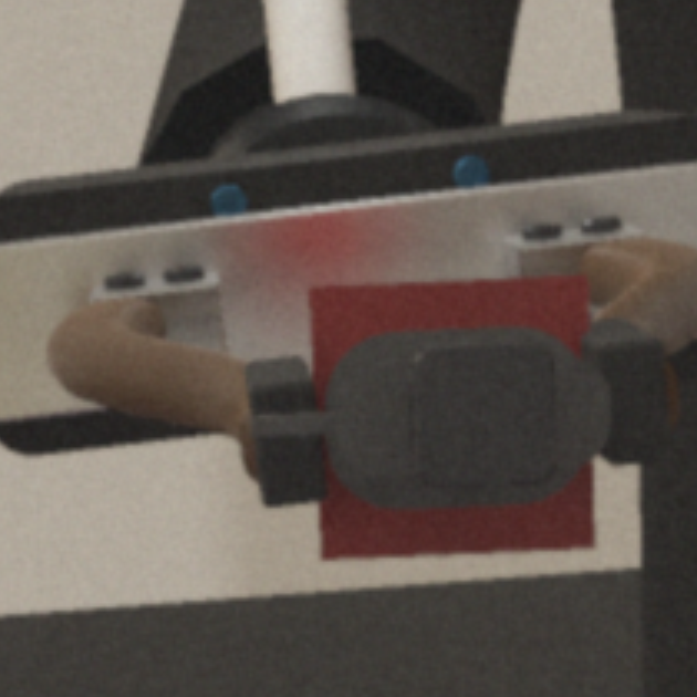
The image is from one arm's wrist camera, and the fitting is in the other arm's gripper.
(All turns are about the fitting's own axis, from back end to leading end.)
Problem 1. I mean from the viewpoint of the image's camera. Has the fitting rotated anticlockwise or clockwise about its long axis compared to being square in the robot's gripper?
clockwise

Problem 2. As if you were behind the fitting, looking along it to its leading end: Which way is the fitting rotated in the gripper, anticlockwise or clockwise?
anticlockwise

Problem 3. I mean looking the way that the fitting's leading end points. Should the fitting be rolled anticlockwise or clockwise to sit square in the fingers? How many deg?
clockwise, 4.3°

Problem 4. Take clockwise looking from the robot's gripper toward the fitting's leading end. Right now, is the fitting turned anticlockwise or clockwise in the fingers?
anticlockwise

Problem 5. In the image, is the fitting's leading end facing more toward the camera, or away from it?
toward
